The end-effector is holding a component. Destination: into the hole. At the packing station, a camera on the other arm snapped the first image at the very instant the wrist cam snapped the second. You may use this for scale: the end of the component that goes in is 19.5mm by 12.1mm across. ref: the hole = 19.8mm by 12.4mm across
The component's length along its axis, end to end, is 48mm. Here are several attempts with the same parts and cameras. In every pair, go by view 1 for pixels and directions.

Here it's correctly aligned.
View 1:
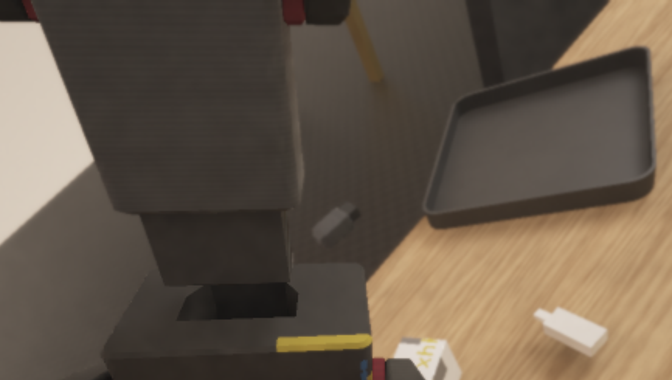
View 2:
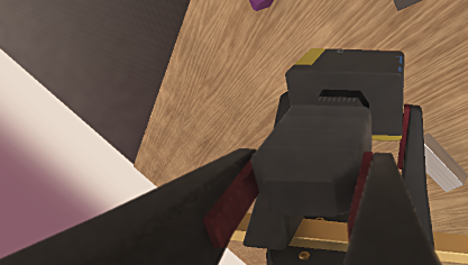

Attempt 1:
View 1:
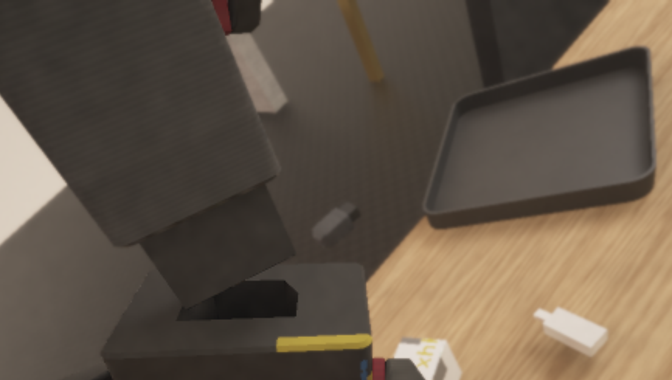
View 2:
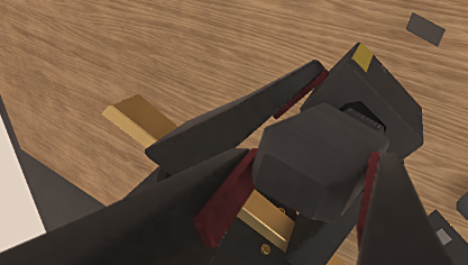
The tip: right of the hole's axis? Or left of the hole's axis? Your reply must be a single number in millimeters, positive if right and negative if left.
0
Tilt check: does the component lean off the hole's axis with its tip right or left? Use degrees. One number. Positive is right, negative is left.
+16
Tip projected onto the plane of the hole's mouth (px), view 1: (241, 298)
